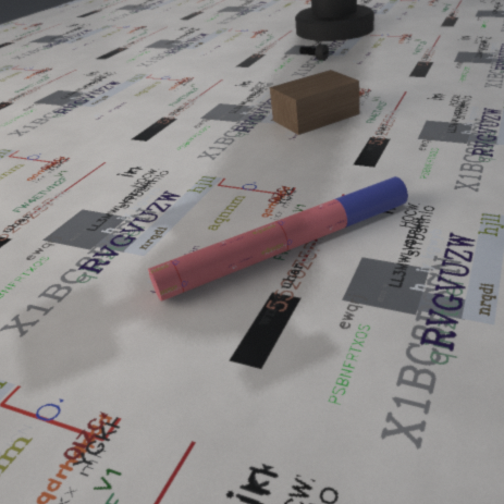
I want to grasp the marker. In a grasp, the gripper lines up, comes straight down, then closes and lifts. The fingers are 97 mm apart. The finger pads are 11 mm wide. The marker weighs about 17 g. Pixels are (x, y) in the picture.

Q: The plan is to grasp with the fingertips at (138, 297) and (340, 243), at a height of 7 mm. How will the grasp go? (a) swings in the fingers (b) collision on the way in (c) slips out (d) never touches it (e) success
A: c
